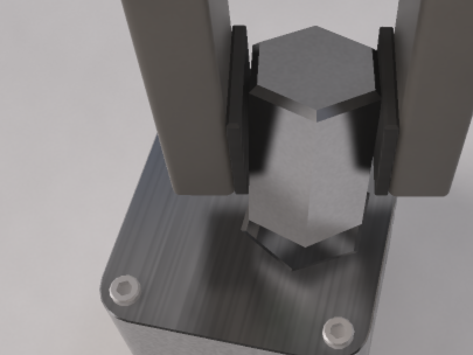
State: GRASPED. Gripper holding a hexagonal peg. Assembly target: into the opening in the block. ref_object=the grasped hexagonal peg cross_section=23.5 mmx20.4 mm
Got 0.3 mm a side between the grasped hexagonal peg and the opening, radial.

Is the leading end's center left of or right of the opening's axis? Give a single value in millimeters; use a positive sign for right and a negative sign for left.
-0.1

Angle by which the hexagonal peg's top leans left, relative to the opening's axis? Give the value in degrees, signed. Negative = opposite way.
-4.3

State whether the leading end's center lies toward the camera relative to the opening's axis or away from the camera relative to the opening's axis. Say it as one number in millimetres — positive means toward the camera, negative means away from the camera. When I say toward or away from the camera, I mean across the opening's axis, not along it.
1.0

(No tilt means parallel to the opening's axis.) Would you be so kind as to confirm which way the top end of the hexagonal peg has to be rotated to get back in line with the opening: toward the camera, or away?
Toward

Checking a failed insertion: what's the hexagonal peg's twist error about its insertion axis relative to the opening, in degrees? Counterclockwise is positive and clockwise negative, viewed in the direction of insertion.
12.1°

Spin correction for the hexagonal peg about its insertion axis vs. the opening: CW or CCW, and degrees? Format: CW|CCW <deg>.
CW 12.1
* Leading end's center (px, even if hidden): (305, 201)
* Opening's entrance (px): (306, 211)
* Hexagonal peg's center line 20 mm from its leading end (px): (311, 122)
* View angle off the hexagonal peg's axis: 41.7°
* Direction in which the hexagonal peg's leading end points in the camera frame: [-0.07, 0.66, 0.75]
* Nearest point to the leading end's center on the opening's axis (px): (305, 197)
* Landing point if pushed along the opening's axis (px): (305, 216)
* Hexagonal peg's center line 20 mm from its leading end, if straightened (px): (303, 140)
